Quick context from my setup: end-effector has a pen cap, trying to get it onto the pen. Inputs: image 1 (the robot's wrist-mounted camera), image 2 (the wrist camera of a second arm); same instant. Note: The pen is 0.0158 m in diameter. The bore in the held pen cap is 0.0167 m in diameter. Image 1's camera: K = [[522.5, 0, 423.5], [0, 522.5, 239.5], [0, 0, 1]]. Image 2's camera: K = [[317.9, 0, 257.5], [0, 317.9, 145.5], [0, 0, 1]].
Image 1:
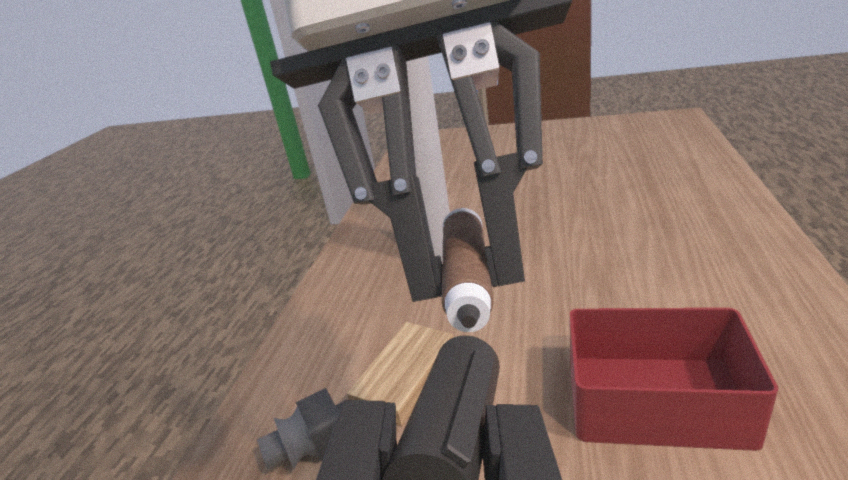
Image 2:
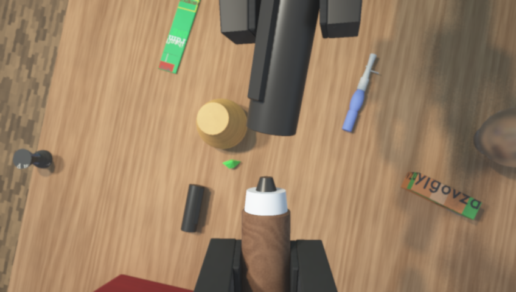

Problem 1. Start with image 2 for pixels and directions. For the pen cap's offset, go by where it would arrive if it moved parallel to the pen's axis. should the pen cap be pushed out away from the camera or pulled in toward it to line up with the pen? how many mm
pulled in toward the camera, 3.1 mm
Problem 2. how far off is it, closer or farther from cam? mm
farther, 3.1 mm
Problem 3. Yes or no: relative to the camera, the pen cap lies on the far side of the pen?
Yes
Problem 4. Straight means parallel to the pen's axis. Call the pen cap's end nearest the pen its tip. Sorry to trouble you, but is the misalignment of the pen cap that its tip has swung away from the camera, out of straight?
Yes
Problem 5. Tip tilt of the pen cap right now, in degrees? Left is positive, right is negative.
+9°
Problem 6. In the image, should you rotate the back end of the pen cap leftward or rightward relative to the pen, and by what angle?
Leftward, 9°
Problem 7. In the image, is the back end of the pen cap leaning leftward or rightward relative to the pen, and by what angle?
Rightward, 9°
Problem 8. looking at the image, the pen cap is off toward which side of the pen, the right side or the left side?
the right side
